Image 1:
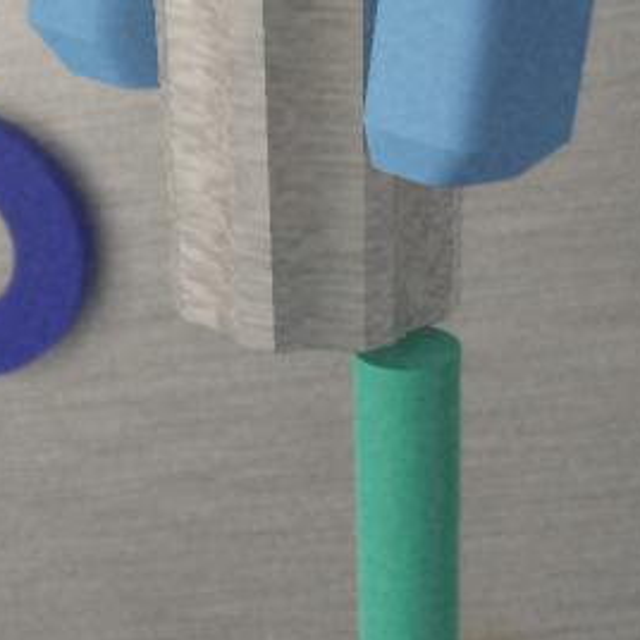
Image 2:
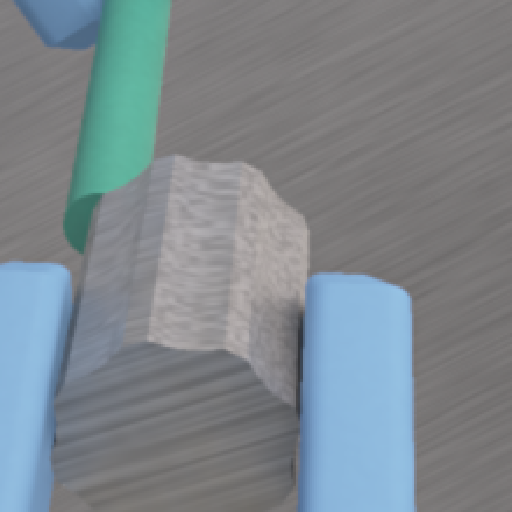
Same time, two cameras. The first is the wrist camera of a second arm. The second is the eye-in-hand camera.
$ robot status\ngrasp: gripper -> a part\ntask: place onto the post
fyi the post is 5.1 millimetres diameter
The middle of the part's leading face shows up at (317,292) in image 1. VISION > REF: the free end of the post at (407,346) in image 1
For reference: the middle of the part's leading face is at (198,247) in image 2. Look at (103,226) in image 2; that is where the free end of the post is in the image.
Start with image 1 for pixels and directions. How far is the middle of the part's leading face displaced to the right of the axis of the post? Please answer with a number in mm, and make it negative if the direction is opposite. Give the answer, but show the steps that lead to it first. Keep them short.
Leading end at (317,292), post at (407,346)
Gap along the axis ≈ 0.8 mm
Pushed straight on, it lands at (318,308)
Its miss has a component of 88.2 px left
Scale that way ≈ 20.84 px/mm
Offset = 88.2 / 20.84 = 4.2 mm
=> -4.2

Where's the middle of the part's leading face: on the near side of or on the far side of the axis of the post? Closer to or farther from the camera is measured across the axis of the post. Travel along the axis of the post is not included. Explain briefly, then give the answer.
Image 1: leading end at (317,292), post at (407,346)
Image 2: leading end at (198,247), post at (103,226)
Let g be the gap along the axis, d the offset away from image 1's camera, and s the offset to the right in image 1
s ≈ -4.2 mm
In image 1 it looks 2.6 mm out along the axis: 0.9 g + 0.43 d + 0.01 s = 2.6
In image 2 it looks 6.1 mm across the axis (right is positive): 0.73 d - 0.68 s = 6.1
Solving: g = 0.8 mm, d = 4.4 mm
=> far side

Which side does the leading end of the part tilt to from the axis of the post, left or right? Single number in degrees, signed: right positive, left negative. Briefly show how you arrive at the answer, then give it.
Leading end at (317,292)
10 mm back along its center line: (313,92)
If it were straight, that would be at (310,91)
The difference has a component of 2.9 px right
At about 21.86 px/mm, that's 2.9 / 21.86 = 0.1 mm
Its tail end leans asin(0.1 / 10) = 1° that way, so its leading end points left
=> -1

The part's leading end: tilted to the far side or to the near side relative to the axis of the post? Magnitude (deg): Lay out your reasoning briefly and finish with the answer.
If it were straight, the part would be seen about 66° from end-on
It's seen about 65° from end-on
Its tail end leans 66 - 65 = 1° to the near side, so its leading end points to the far side
=> far side, 1 degree
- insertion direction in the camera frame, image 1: [-0.03, 0.83, 0.56]
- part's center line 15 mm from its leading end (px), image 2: (181,392)
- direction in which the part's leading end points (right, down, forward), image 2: [0.01, -0.47, 0.88]
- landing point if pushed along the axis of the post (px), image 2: (199,239)
